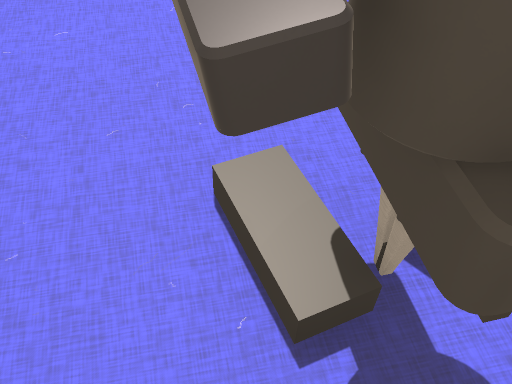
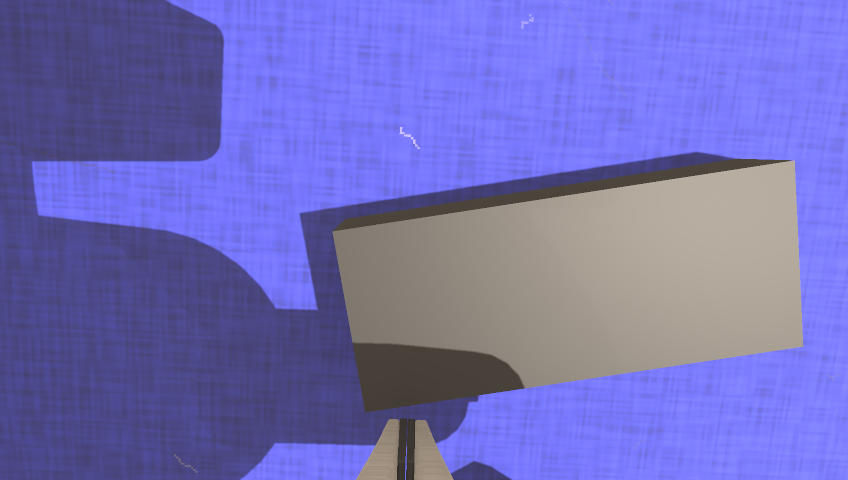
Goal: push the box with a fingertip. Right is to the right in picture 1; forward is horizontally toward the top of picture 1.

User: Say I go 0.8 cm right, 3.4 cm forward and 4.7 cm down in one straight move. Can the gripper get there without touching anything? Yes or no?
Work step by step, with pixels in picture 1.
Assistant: Path of the gripper's tip: (382, 267) to (369, 262)
Height above the table: 2.1 cm to -2.6 cm
After 2.7 cm, a finger hits the table at (379, 261).
Answer: No
